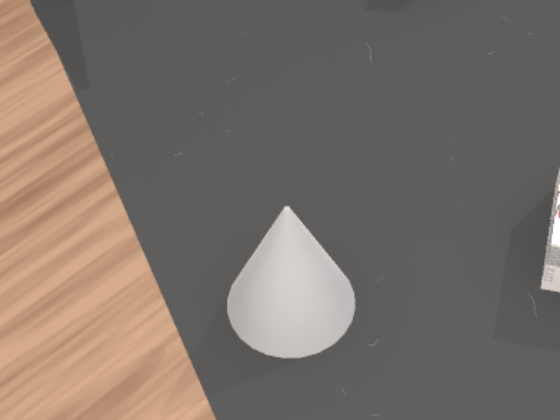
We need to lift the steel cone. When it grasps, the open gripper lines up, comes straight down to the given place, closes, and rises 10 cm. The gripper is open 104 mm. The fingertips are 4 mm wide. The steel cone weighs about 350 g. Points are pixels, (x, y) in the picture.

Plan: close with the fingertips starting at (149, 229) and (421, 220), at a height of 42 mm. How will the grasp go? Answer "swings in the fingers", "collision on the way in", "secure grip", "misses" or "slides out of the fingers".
slides out of the fingers
